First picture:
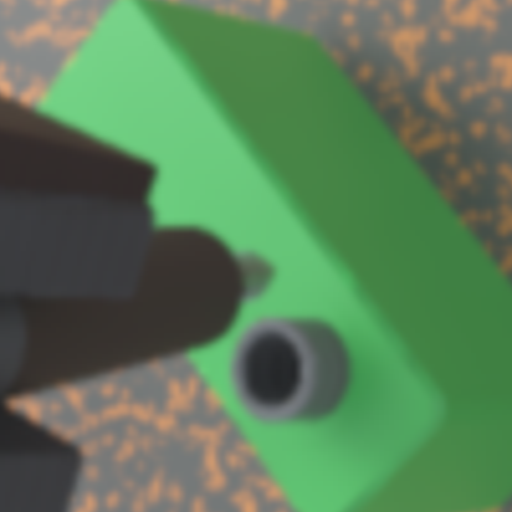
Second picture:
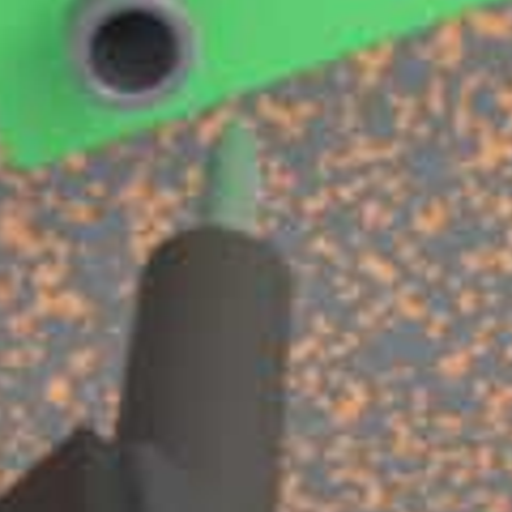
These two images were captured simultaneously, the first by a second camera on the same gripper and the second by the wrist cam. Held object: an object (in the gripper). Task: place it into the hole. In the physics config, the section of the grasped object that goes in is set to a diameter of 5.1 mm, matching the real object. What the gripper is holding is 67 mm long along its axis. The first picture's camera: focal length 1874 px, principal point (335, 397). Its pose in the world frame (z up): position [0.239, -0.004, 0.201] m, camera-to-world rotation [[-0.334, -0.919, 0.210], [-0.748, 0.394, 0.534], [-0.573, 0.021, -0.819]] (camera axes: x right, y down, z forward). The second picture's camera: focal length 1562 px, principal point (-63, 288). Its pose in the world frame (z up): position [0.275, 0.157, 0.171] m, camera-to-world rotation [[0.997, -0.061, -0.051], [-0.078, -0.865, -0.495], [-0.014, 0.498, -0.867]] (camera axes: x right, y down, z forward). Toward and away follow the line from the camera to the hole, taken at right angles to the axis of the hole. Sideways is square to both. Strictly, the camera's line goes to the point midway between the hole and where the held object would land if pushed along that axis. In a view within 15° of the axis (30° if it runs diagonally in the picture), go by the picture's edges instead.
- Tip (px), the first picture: (274, 270)
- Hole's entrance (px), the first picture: (270, 369)
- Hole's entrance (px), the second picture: (132, 54)
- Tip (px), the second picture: (236, 111)
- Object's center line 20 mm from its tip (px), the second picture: (219, 258)
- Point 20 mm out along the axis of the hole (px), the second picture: (157, 150)
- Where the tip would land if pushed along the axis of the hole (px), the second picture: (234, 106)
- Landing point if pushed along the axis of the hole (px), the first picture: (281, 270)
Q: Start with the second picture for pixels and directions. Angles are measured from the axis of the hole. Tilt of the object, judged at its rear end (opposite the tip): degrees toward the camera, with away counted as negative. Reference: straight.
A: -8°
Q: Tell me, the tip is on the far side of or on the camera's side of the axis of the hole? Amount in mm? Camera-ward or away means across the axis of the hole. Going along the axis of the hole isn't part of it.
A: 8 mm to the far side
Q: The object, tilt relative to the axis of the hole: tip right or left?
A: Right
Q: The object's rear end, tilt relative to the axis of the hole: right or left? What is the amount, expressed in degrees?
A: 15 deg left
